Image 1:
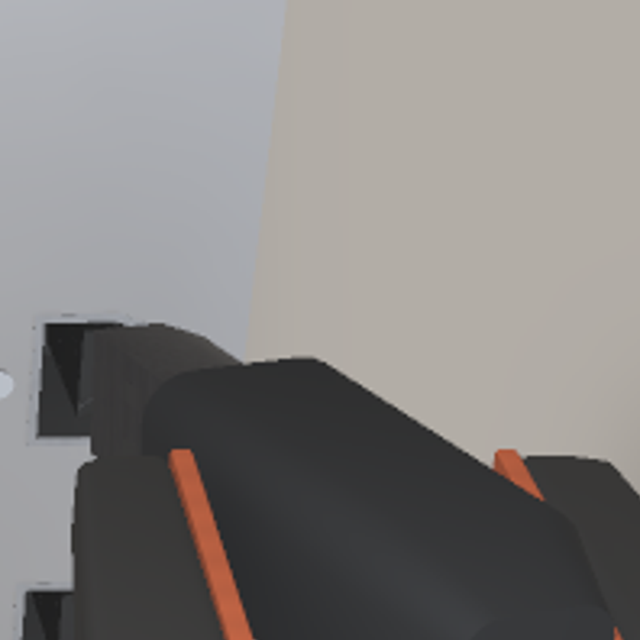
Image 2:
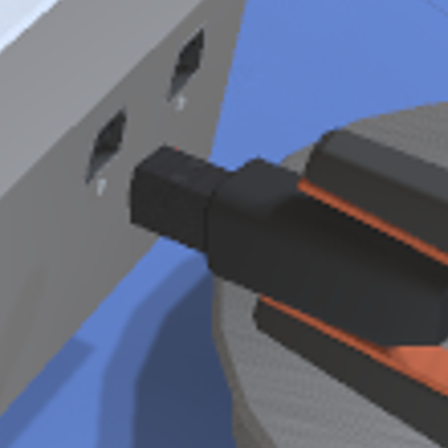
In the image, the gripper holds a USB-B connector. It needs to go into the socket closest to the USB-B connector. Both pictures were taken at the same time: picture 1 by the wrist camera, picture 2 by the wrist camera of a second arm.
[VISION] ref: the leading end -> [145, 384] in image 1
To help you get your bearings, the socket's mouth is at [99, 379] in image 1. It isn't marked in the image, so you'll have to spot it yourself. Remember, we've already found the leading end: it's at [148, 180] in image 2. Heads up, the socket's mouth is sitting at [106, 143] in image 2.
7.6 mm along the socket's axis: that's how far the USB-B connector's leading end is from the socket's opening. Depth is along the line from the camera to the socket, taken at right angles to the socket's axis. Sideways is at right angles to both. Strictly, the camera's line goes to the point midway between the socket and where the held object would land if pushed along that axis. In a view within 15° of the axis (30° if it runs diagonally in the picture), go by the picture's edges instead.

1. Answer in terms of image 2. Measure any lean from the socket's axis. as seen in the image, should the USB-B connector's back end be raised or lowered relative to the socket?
it should be lowered.
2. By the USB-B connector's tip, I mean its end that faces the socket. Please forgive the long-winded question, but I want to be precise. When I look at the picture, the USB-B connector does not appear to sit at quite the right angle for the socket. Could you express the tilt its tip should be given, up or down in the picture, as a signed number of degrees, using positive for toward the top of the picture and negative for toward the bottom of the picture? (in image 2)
+3°
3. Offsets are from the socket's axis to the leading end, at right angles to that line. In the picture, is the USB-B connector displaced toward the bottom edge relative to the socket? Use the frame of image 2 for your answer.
Yes
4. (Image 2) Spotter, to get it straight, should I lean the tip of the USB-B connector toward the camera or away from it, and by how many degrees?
Toward the camera, 14°
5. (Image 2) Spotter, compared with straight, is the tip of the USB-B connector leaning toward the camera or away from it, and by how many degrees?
Away from the camera, 14°
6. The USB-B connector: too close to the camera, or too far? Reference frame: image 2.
Too close
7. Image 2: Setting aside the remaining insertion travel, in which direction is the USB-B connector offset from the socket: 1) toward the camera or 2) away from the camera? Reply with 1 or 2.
1
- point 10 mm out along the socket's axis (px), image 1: [132, 456]
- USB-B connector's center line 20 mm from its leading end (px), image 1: [305, 506]
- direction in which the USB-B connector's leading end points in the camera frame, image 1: [-0.27, -0.31, 0.91]
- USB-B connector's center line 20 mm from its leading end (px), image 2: [291, 238]
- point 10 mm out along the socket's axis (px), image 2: [179, 179]
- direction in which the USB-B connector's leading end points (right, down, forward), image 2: [-0.80, -0.32, 0.50]
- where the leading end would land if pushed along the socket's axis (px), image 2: [92, 153]
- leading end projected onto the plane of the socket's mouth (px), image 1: [119, 328]
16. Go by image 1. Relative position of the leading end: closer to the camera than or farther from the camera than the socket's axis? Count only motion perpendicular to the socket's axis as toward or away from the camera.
closer
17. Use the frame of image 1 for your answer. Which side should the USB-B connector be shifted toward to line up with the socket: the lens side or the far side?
the far side
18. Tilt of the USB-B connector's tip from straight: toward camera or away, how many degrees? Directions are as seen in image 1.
Away, 2°
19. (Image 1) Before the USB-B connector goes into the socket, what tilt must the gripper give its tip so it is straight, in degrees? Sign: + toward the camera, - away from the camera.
+2°
